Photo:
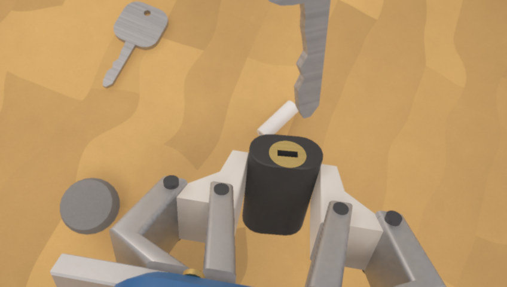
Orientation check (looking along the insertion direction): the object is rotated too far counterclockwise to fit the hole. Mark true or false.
True
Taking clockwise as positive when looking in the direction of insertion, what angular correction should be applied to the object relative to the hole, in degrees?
23°
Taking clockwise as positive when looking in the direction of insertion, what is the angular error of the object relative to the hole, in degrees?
-23°
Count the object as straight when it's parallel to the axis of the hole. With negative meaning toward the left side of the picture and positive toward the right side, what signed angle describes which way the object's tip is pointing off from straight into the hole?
+7°
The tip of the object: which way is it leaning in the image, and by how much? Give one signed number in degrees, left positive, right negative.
-7°
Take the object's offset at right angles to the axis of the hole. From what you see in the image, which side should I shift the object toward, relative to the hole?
The left
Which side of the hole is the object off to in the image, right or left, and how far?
Right, 2.4 mm
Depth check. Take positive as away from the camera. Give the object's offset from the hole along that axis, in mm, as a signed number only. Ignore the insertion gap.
-11.2
